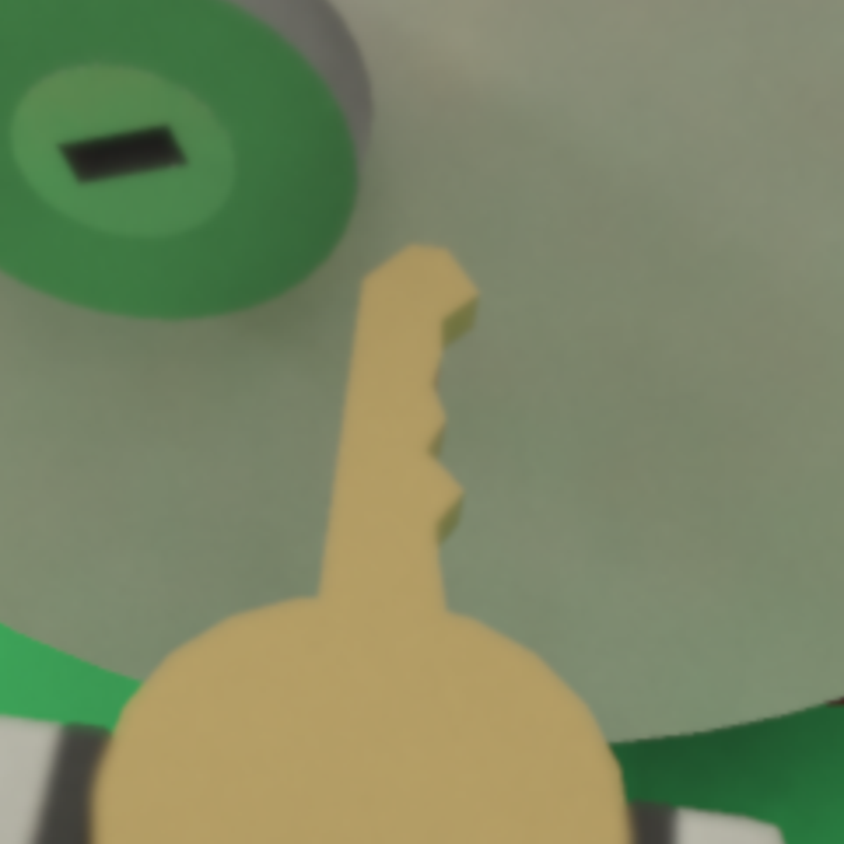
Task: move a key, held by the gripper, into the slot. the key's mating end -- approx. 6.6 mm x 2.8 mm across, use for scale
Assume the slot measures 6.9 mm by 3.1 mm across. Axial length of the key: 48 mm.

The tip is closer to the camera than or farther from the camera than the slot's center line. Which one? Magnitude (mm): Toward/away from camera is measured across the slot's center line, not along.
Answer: farther, 1.6 mm

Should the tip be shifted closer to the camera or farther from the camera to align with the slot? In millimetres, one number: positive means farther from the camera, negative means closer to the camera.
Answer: -1.6

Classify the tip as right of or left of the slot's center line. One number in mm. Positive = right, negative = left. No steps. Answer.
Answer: 17.7

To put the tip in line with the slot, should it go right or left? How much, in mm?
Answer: left, 17.7 mm

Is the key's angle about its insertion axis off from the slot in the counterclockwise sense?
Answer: No.

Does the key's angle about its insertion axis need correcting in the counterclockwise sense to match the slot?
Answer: Yes.

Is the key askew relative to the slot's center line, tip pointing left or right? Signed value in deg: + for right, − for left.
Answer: -2

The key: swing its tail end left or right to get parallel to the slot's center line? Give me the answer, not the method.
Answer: left

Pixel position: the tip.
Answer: (426, 264)

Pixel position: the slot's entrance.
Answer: (123, 154)

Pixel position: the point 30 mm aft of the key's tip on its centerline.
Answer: (372, 721)

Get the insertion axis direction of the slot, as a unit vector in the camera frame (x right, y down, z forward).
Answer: [0.14, -0.73, 0.67]

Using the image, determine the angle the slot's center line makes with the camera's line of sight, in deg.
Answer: 44°

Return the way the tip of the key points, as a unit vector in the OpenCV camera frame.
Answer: [0.11, -0.74, 0.66]

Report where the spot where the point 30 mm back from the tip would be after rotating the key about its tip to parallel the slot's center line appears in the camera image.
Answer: (348, 711)

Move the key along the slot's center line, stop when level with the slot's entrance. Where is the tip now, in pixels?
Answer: (428, 249)

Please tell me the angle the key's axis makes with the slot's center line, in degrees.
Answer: 3°
